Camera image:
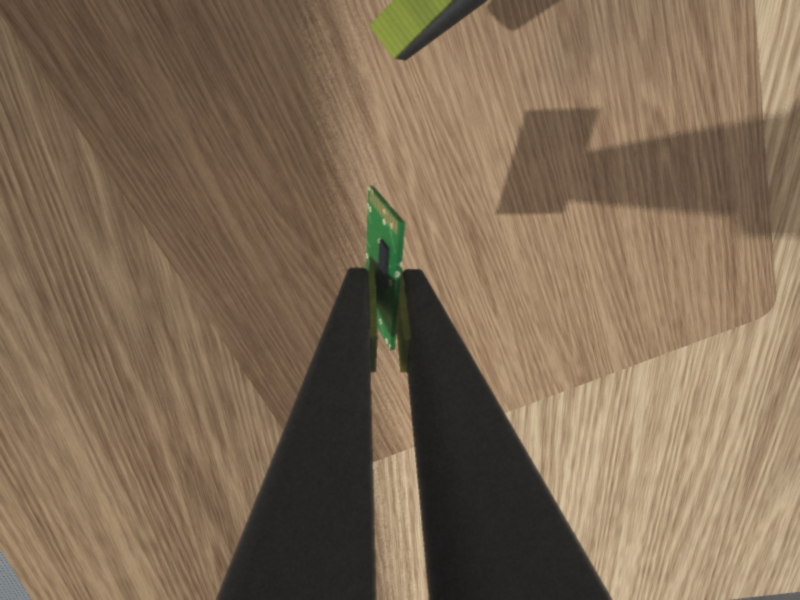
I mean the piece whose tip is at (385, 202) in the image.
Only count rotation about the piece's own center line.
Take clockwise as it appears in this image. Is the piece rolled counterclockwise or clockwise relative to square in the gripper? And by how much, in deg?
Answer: 17° counterclockwise
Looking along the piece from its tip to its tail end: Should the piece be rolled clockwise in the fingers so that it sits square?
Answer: Yes
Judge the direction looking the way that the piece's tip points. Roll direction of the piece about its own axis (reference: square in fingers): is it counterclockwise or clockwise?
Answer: Clockwise
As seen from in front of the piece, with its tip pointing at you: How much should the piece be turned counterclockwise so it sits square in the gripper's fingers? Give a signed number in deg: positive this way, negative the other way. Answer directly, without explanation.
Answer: -17
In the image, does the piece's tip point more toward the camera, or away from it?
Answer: Toward
